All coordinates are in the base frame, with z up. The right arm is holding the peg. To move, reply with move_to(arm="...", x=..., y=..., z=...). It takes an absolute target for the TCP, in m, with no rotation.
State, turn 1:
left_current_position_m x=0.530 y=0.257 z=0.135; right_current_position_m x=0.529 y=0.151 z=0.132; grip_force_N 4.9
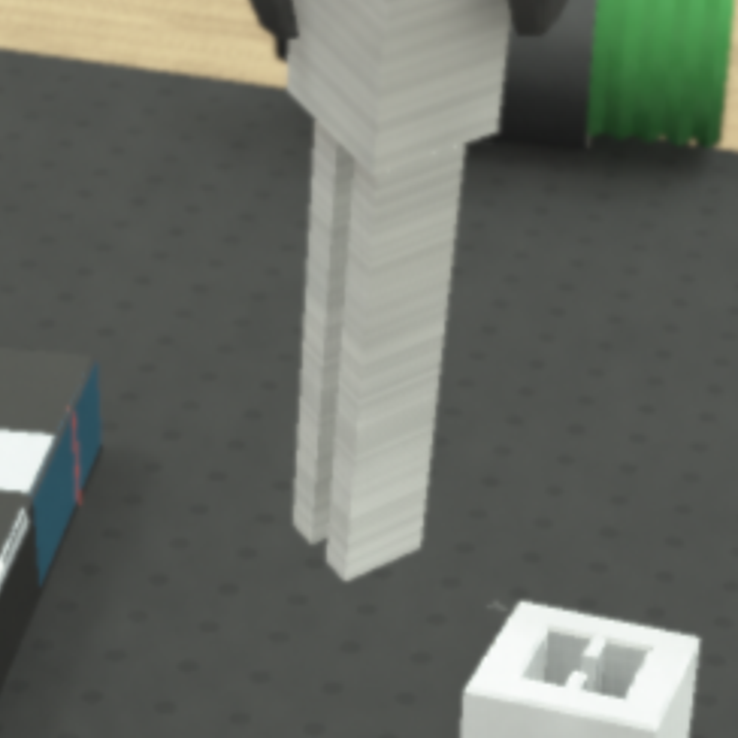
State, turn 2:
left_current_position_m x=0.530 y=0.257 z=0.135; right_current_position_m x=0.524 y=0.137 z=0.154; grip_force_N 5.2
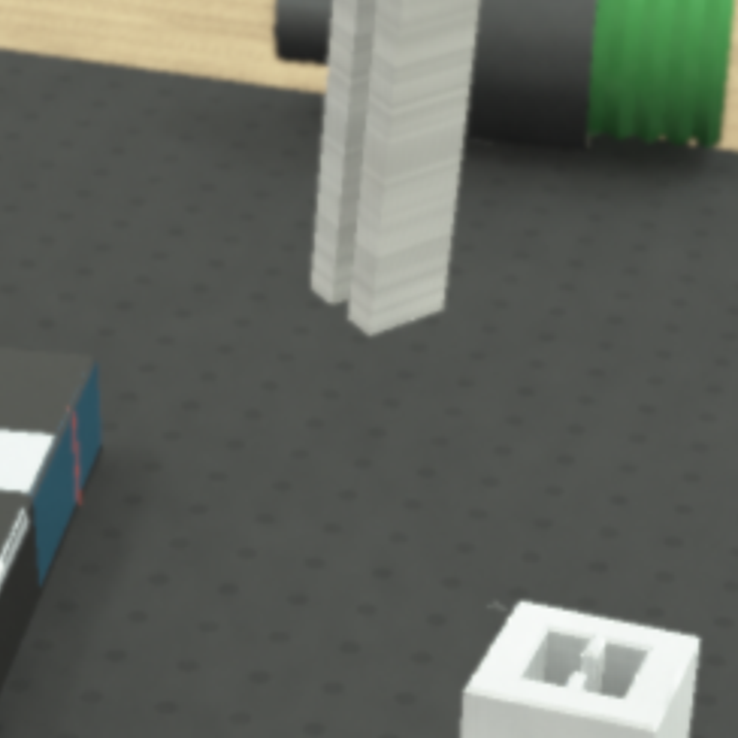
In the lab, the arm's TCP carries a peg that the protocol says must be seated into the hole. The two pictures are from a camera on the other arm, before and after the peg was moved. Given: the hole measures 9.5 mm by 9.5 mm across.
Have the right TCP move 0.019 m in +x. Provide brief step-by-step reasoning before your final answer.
Now at x=0.524 y=0.137 z=0.154
Move by x=0.019 y=0.000 z=0.000
x: 0.524 + 0.019 = 0.543
y: 0.137 + 0.000 = 0.137
z: 0.154 + 0.000 = 0.154
=> move_to(arm="right", x=0.543, y=0.137, z=0.154)
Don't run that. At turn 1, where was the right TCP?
x=0.529 y=0.151 z=0.132
